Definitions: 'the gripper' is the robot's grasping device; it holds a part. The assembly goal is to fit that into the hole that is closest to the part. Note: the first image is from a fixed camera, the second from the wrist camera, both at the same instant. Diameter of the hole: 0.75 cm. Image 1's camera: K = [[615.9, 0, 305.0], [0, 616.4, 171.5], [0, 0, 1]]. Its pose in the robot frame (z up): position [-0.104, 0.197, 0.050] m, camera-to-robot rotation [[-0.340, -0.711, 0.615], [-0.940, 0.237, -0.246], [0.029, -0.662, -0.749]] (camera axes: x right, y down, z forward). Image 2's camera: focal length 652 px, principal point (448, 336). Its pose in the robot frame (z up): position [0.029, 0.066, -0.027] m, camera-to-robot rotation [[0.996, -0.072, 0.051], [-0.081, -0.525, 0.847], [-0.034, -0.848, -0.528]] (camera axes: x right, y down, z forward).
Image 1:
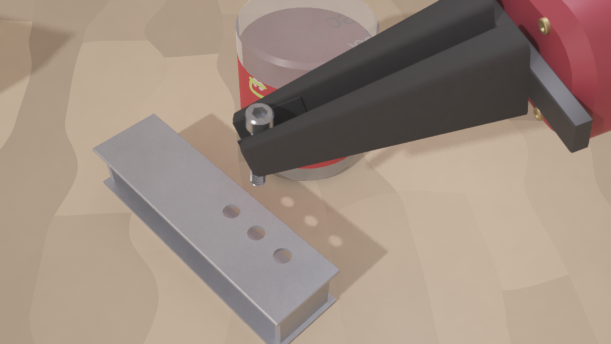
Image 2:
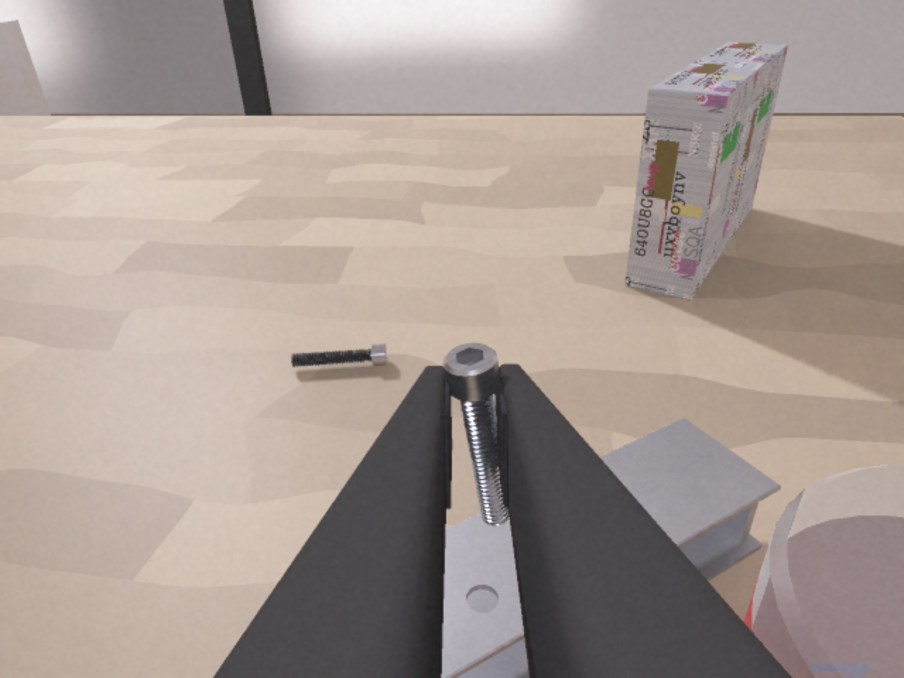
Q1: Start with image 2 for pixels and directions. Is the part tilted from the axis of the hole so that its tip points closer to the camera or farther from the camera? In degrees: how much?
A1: Farther, 1°

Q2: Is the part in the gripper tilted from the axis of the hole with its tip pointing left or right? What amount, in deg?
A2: Right, 7°

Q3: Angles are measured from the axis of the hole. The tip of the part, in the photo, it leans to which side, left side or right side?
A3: right

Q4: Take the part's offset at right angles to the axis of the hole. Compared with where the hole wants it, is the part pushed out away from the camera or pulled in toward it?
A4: Pulled in

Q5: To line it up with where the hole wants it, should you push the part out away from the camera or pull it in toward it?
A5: Push out

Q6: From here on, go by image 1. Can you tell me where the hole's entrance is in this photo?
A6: (256, 232)

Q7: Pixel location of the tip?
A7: (257, 180)

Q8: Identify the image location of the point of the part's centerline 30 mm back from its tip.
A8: (259, 130)

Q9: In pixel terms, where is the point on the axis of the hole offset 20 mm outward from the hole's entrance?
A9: (254, 202)

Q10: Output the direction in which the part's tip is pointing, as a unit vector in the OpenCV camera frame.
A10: [-0.08, 0.57, 0.82]

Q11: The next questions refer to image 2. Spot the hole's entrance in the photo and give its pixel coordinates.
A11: (482, 598)

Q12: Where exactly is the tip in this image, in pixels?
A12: (495, 515)

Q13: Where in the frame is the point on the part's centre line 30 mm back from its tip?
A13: (476, 398)

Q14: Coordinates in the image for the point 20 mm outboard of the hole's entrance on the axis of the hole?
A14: (481, 538)

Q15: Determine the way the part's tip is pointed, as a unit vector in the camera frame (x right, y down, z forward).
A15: [0.15, 0.83, 0.54]

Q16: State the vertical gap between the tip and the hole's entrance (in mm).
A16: 29.1 mm

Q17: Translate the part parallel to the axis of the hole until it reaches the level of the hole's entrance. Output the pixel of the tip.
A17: (495, 606)

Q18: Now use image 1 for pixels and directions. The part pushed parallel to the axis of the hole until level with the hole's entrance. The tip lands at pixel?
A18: (259, 226)
